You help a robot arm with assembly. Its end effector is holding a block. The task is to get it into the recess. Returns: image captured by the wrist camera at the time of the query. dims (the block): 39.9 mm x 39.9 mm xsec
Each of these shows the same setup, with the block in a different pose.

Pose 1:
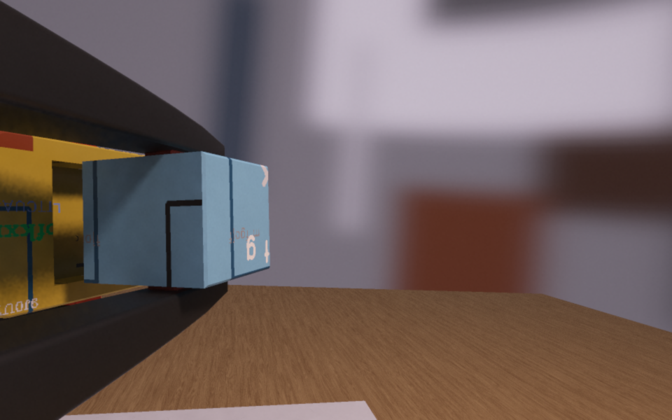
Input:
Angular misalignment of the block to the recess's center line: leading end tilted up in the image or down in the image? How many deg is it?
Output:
Up, 0.3 deg

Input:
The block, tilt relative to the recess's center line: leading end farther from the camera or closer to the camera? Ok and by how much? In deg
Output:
0.0 deg

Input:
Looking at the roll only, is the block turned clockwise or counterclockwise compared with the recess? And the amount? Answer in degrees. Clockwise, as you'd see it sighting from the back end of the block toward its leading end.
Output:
0.0 deg

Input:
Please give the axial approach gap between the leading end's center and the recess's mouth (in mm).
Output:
11.3 mm

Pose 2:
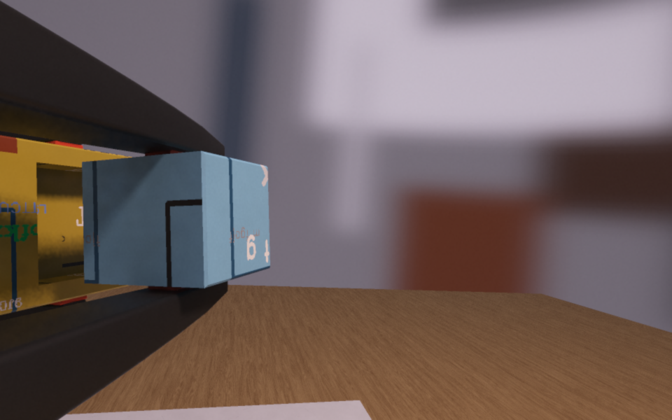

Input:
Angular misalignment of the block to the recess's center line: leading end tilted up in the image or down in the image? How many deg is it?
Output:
0.0 deg

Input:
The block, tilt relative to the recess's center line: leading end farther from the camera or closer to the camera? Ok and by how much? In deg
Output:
0.0 deg

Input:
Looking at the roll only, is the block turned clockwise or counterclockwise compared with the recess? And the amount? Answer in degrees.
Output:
0.0 deg

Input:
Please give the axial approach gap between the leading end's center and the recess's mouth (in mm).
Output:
18.7 mm

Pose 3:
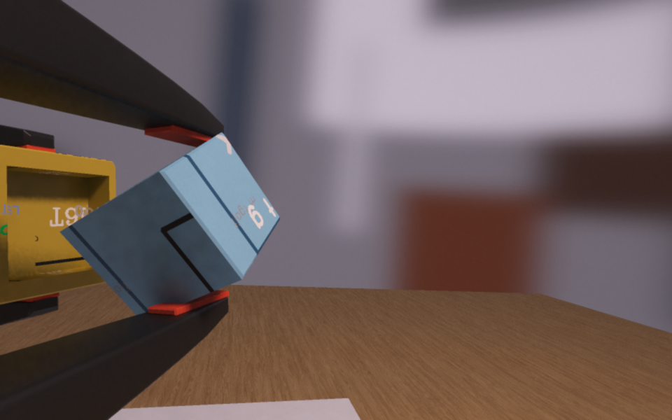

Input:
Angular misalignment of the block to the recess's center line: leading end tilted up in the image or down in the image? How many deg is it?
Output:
Down, 20.3 deg

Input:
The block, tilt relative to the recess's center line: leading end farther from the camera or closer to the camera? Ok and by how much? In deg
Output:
Farther, 6.0 deg

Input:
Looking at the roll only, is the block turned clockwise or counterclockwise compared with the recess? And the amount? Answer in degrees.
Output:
Counterclockwise, 28.2 deg

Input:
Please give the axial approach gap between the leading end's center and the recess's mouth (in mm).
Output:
36.6 mm

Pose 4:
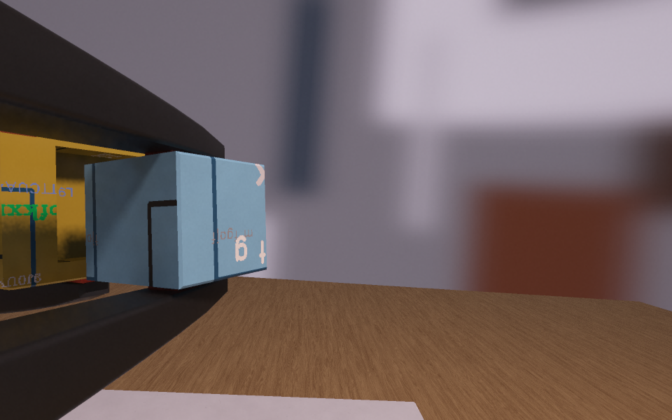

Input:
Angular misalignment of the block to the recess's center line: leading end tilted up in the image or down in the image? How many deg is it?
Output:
0.0 deg

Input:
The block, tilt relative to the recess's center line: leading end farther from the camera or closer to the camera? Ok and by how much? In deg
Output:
0.0 deg

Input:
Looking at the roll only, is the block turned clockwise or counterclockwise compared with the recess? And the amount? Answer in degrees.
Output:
0.0 deg

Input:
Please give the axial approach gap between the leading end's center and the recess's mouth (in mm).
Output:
13.2 mm

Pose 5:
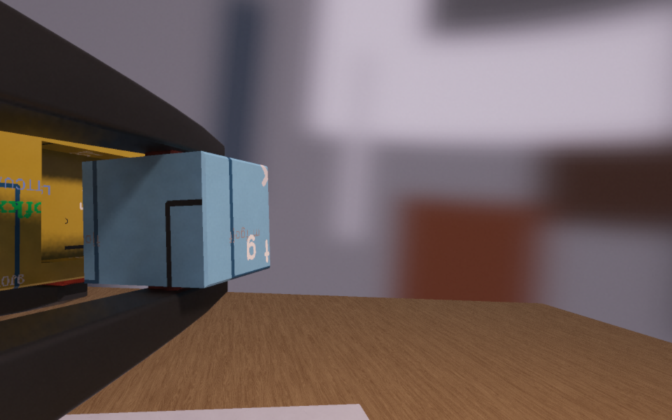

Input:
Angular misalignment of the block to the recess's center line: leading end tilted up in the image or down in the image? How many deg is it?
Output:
0.0 deg

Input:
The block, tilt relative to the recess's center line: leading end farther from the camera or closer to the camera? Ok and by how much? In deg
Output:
0.0 deg

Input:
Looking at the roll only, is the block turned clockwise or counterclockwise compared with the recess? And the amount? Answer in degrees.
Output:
Counterclockwise, 1.3 deg

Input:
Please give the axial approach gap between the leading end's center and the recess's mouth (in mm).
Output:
17.6 mm

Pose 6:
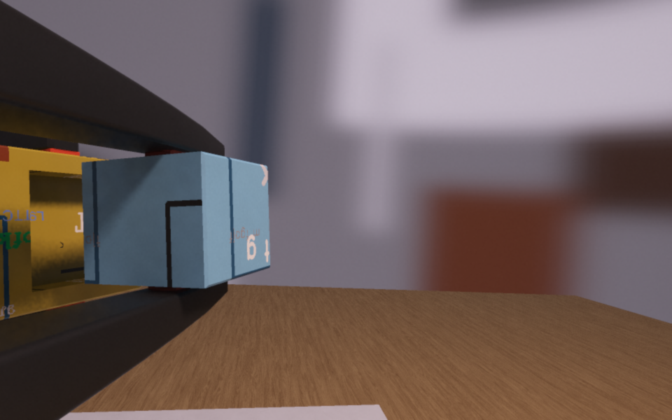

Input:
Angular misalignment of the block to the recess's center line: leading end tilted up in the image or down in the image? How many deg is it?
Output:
Up, 0.5 deg

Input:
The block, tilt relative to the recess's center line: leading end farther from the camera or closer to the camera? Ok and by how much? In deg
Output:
Closer, 3.8 deg

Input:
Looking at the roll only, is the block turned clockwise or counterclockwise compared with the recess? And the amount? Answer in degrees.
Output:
Counterclockwise, 0.4 deg

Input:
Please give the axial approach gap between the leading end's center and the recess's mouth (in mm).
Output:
20.6 mm
